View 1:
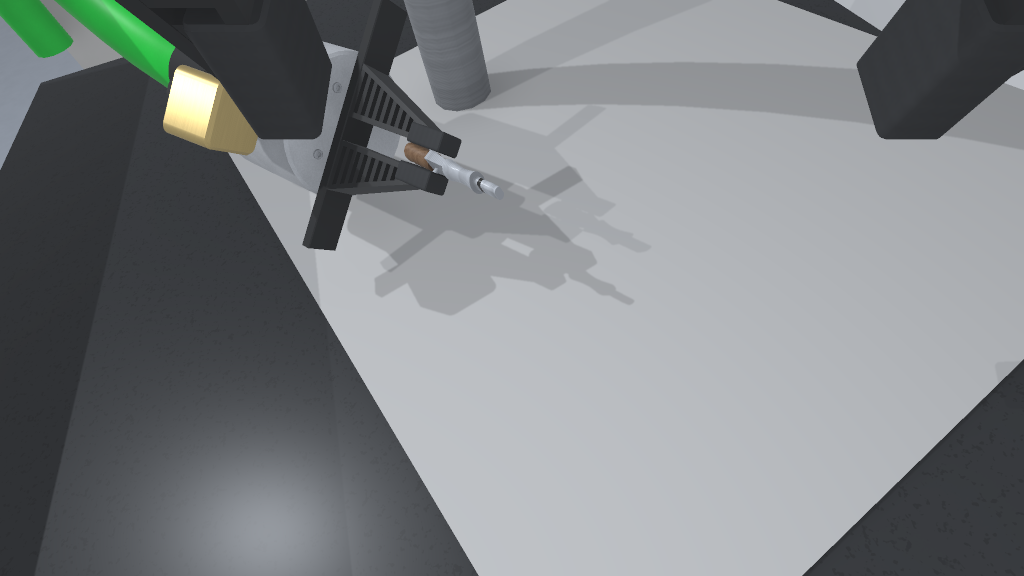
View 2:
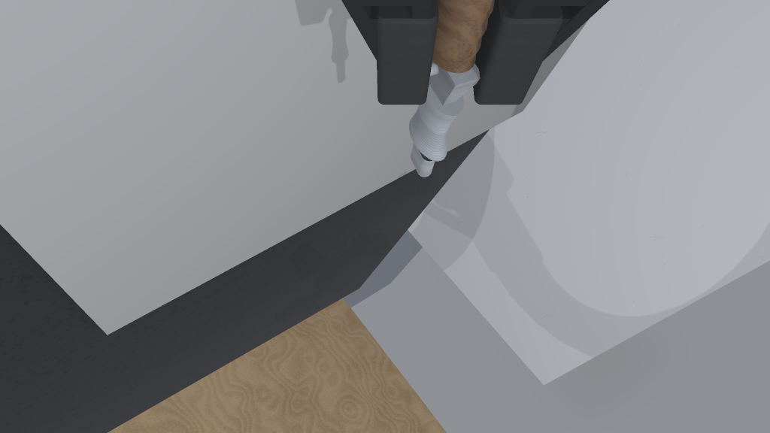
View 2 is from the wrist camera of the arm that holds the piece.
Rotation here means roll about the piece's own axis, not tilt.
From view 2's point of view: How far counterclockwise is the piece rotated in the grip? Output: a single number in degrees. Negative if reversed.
22.4
